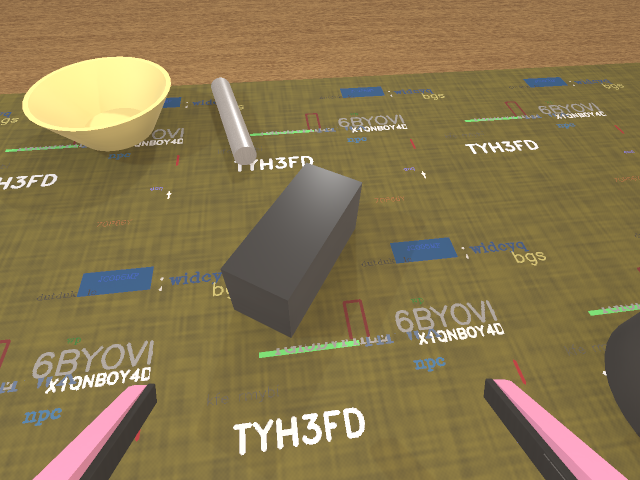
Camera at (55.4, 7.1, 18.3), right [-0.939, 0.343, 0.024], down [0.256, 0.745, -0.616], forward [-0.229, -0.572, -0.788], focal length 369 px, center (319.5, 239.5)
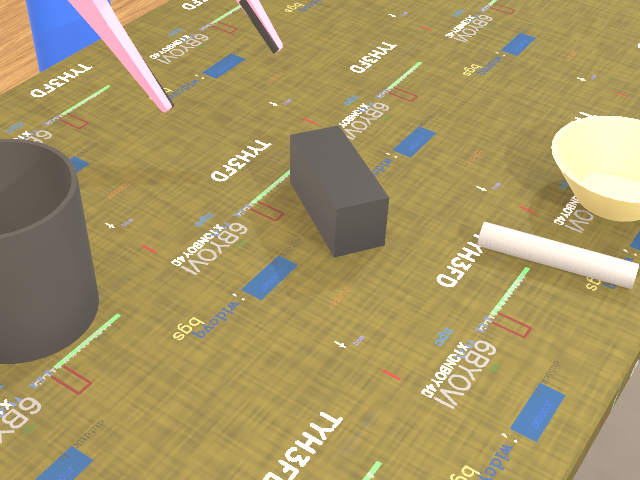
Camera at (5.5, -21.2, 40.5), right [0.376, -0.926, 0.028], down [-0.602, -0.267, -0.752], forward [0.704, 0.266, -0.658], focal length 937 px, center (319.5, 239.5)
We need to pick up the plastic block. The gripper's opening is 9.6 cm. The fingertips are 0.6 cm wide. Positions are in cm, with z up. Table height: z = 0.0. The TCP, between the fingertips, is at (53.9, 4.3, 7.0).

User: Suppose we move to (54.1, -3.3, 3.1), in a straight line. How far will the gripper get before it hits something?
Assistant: All the way
